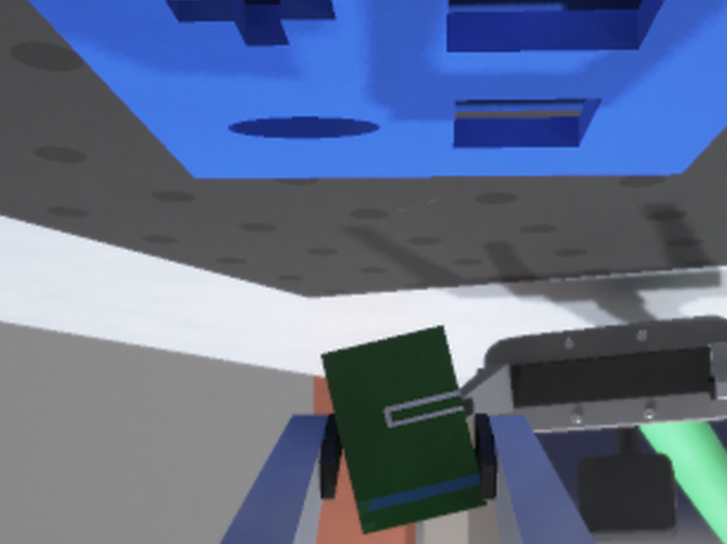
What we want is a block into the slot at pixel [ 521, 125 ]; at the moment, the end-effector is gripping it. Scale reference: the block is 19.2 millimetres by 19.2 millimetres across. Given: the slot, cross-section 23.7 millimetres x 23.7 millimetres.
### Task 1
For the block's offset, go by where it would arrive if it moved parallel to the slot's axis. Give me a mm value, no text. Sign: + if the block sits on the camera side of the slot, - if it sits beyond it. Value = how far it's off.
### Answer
12.1

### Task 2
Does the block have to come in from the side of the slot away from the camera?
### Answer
No

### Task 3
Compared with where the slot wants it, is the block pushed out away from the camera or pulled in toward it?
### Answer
Pulled in

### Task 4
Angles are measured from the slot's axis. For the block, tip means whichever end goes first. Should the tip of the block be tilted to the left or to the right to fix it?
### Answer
The tip should be tilted to the right.

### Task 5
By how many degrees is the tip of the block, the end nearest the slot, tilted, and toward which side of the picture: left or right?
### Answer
14° to the left

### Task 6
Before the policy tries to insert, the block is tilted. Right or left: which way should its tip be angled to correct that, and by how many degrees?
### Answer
Right, 14 degrees

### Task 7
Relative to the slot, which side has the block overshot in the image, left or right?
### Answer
Left
